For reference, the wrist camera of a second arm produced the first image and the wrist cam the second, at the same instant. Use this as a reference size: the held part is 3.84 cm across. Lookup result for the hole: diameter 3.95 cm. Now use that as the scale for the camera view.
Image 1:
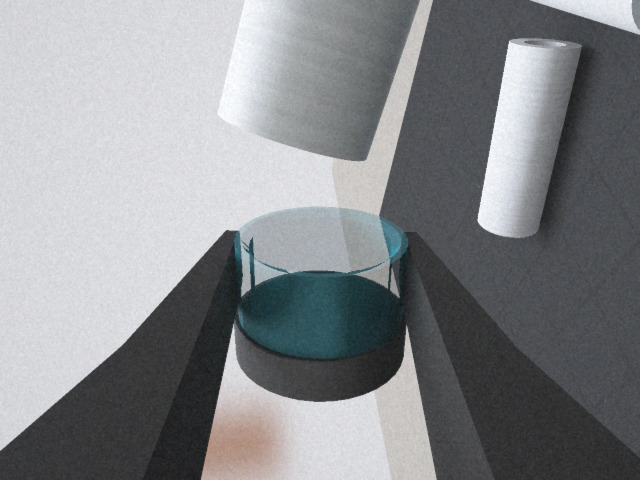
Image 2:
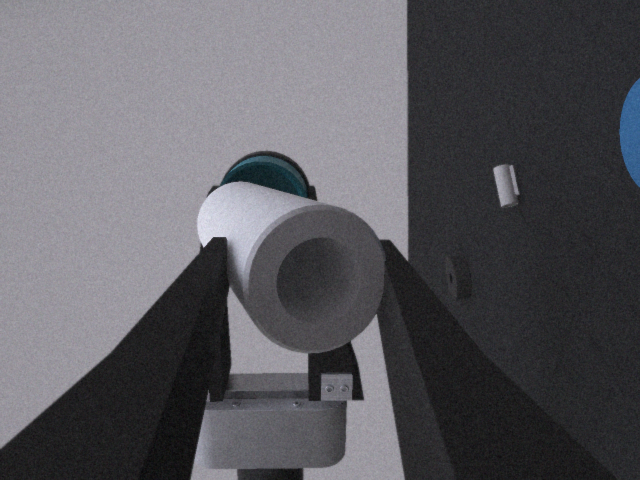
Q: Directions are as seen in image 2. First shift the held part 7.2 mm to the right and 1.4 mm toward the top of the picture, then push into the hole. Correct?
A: Not yet. Tilt the held part's tail end 17 degrees to the left and 6 degrees toward the bottom of the picture, pivoting on its tip. Then make that move, and slide it straight in.
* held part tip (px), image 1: (293, 135)
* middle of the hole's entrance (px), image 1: (321, 236)
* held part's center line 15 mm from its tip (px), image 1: (311, 75)
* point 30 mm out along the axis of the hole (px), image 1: (322, 127)
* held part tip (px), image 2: (240, 224)
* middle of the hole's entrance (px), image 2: (261, 208)
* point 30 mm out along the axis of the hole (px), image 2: (256, 222)
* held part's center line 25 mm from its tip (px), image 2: (251, 232)
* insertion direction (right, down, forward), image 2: [-0.03, -0.26, 0.96]
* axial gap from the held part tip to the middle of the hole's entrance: 28.2 mm
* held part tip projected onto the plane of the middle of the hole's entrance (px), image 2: (247, 211)
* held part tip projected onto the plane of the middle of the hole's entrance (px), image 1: (294, 238)
